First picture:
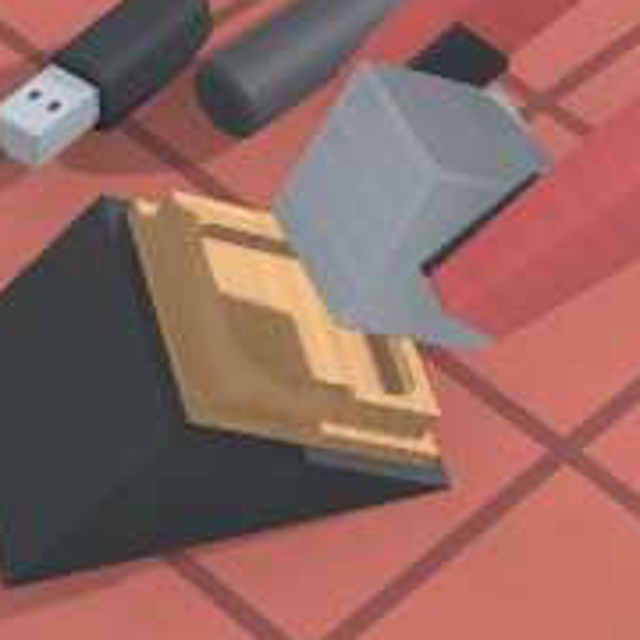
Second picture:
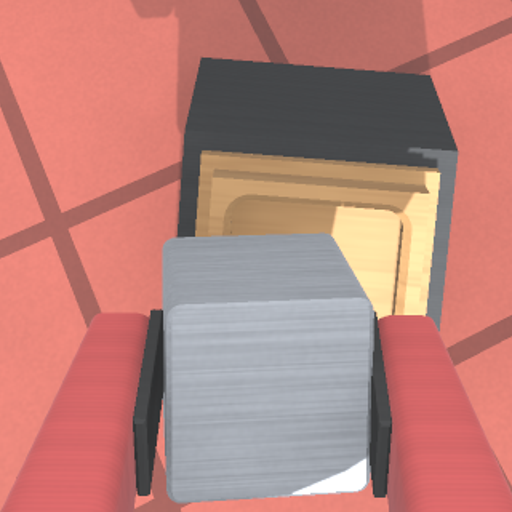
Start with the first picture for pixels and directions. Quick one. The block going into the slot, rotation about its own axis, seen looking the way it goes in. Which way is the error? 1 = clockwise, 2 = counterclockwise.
2
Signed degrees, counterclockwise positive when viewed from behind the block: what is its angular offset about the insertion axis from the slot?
+4
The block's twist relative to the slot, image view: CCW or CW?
CCW
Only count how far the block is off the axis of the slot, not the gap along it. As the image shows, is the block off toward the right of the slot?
Yes
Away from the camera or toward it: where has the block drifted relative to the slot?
Toward it
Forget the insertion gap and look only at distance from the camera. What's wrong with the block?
Too close to the camera.
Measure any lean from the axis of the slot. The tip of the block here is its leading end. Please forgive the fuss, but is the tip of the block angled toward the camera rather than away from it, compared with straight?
Yes
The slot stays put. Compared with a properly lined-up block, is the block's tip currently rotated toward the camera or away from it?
The tip is rotated 5° toward the camera.
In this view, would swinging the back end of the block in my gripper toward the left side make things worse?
Yes
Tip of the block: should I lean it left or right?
Left.
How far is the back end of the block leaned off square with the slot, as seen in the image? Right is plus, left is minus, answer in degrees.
-5°
